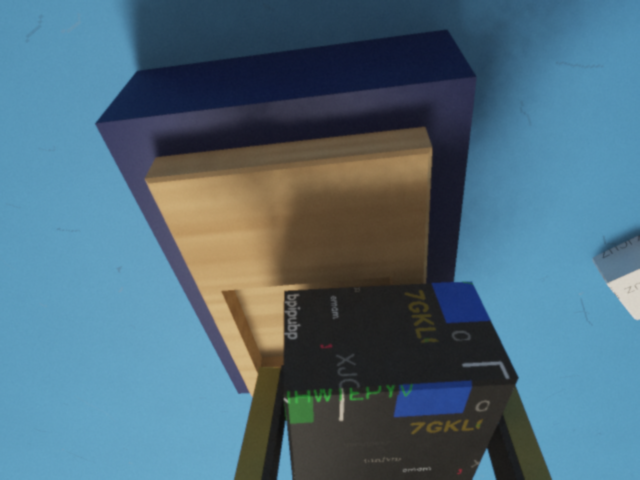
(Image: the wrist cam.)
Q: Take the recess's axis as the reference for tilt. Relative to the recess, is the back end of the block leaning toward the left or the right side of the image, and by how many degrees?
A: Toward the right side, 4 degrees

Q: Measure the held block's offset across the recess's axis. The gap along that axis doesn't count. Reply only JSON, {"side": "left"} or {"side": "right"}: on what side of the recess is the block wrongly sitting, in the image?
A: {"side": "right"}

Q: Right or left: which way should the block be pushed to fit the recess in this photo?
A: It should be pushed to the left.

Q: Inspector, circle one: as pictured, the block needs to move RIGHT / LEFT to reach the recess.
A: Left

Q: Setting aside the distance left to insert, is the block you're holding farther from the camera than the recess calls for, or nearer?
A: Nearer

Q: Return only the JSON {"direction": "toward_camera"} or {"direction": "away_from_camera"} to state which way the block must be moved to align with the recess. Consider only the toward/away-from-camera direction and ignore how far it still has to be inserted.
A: {"direction": "away_from_camera"}

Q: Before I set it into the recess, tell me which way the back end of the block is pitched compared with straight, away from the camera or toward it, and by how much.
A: Toward the camera by 5°

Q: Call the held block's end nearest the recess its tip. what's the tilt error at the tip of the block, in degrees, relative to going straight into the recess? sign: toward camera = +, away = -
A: -5°

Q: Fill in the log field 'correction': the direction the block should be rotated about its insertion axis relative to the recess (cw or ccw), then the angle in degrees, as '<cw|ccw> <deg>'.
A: ccw 7

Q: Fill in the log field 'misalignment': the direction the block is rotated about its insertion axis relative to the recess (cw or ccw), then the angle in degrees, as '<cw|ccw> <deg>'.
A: cw 7
